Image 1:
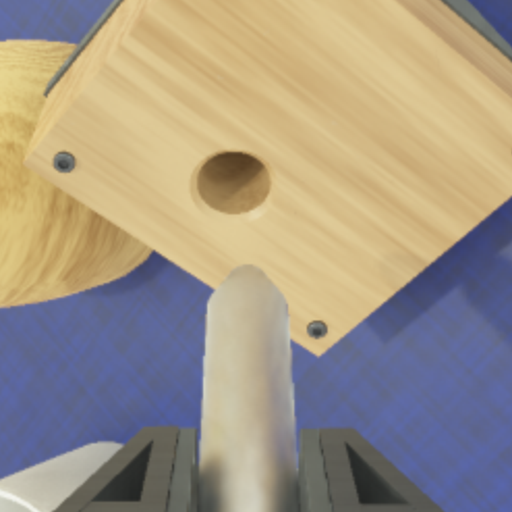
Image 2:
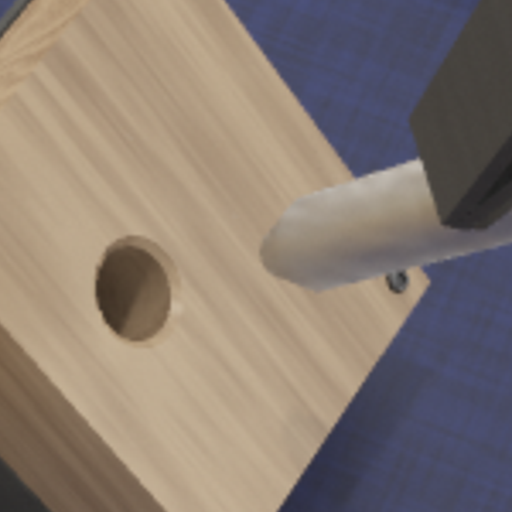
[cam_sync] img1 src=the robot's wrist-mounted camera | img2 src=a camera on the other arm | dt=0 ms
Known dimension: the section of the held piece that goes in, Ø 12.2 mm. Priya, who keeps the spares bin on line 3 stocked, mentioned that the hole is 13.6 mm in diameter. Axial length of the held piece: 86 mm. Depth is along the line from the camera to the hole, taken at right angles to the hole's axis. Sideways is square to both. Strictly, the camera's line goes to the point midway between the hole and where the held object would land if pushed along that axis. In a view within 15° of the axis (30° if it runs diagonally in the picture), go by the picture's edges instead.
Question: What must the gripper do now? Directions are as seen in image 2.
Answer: Shift the held piece 2.5 mm closer to the camera. Then push it straight in.
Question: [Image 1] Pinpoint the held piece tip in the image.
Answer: (247, 279)
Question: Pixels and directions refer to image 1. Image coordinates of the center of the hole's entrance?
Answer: (233, 187)
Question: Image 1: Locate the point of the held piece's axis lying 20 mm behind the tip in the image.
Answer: (247, 370)
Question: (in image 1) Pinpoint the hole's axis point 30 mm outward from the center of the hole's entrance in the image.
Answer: (231, 294)
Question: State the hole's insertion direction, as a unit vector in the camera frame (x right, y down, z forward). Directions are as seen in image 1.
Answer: [0.03, -0.54, 0.84]
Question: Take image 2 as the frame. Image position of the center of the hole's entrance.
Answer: (139, 292)
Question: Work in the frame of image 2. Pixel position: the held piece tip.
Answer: (277, 254)
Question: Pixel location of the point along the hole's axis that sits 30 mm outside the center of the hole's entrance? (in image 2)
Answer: (277, 252)
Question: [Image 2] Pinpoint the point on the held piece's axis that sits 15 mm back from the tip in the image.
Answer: (356, 231)
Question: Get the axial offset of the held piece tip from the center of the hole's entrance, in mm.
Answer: 27.1
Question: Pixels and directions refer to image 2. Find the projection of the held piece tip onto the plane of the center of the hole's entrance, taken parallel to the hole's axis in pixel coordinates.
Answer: (152, 290)
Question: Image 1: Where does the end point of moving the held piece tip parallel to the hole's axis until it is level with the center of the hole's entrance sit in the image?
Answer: (246, 184)
